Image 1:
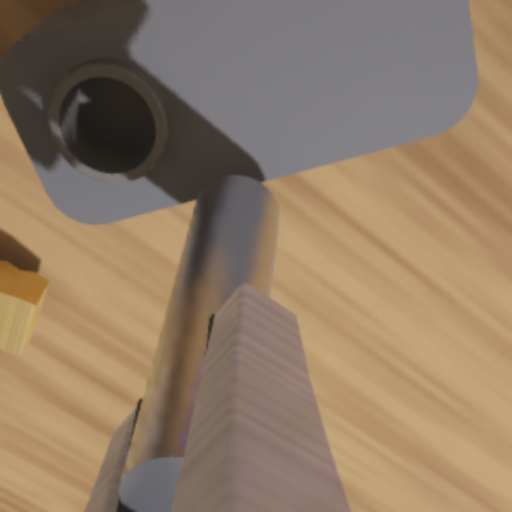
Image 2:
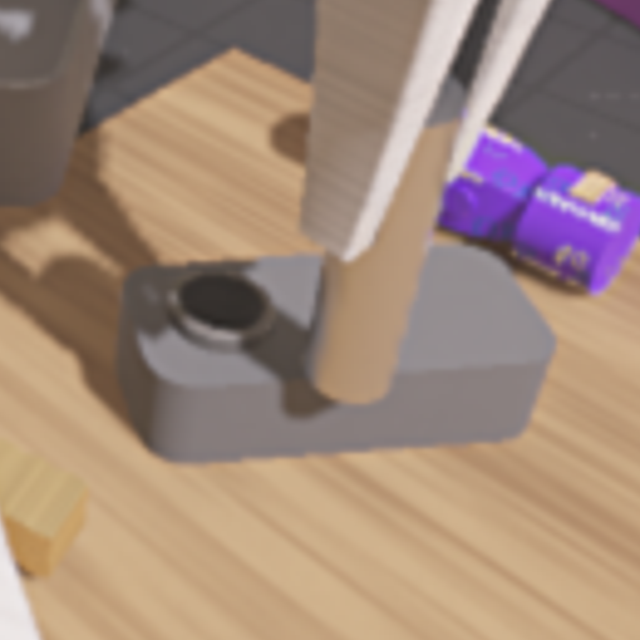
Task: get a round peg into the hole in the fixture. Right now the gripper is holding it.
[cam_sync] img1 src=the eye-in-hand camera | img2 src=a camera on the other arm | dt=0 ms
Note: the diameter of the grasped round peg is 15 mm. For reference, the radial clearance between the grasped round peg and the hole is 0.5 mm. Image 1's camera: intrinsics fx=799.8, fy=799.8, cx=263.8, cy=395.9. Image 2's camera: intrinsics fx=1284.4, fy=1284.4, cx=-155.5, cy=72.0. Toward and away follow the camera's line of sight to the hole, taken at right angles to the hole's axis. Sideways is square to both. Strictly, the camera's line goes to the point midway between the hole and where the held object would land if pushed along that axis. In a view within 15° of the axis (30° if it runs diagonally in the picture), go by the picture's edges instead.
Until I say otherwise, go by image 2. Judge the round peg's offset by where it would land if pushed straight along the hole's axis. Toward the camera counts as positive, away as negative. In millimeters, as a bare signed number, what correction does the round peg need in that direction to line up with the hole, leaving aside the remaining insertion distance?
-11
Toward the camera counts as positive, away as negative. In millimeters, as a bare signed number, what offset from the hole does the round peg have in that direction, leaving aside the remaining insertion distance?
11
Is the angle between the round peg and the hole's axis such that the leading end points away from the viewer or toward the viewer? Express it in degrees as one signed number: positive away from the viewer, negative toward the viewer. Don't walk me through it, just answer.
7
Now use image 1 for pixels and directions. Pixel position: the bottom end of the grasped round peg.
(237, 214)
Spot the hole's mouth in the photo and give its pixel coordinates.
(107, 127)
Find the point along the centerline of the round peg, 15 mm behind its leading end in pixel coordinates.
(227, 263)
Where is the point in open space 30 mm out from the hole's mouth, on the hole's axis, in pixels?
(63, 200)
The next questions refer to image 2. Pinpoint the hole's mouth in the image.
(221, 301)
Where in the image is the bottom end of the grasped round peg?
(347, 368)
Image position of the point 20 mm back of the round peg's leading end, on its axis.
(365, 292)
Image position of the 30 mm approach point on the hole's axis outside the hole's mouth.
(241, 175)
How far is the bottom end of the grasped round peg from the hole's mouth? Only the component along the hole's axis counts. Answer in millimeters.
1 mm
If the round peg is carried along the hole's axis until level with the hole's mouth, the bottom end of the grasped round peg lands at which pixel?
(346, 372)
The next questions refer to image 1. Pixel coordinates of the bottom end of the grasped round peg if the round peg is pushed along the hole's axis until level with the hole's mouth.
(237, 211)
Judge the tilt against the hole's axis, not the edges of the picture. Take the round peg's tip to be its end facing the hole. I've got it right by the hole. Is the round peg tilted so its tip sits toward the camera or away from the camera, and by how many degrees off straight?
Tip toward the camera, 7°
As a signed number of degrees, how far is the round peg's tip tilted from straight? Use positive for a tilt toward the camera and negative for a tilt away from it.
+7°
